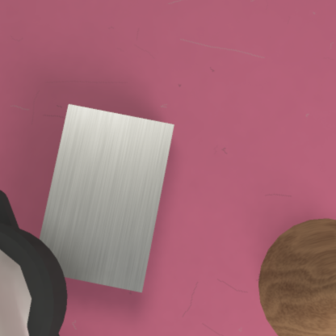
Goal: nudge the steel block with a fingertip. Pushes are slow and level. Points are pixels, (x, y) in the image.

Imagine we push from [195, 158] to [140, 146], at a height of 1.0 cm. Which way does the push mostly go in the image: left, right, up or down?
left

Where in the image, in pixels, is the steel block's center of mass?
[105, 198]

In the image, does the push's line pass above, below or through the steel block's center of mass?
Above it

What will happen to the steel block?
It slides, and turns counterclockwise by about 20° (seen from above).
